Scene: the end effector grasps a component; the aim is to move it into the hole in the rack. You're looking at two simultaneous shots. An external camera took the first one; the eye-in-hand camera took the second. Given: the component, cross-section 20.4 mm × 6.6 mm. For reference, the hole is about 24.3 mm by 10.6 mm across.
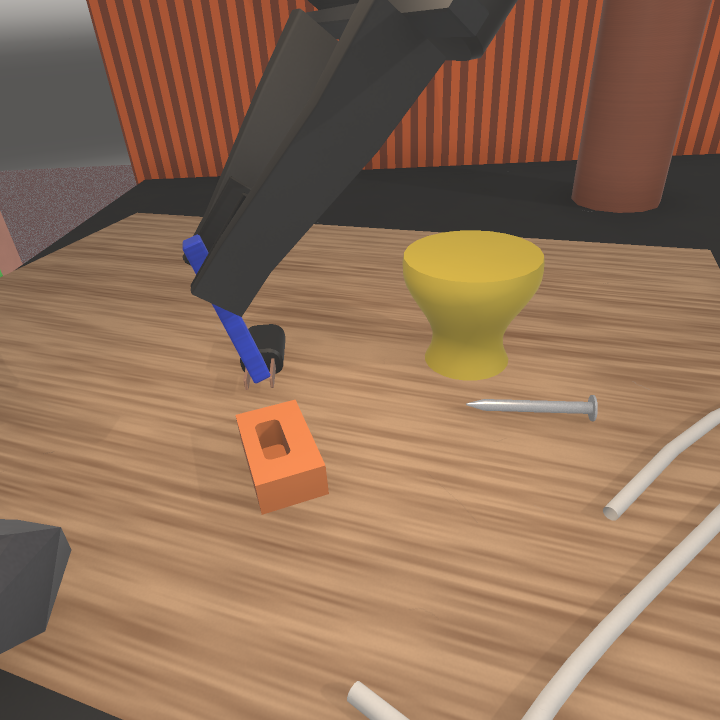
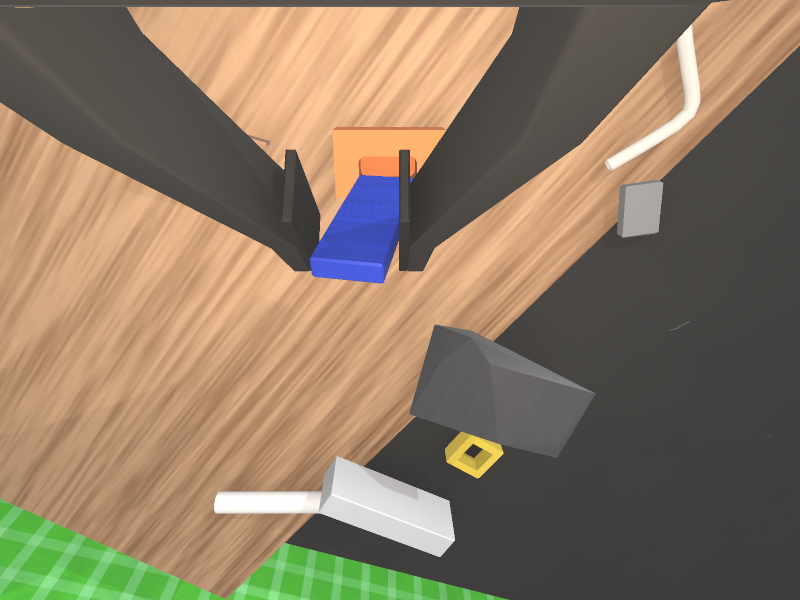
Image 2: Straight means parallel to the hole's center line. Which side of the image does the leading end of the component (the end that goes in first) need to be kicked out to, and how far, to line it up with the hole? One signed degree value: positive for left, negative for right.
12°

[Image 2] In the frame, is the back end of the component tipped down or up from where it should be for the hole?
down
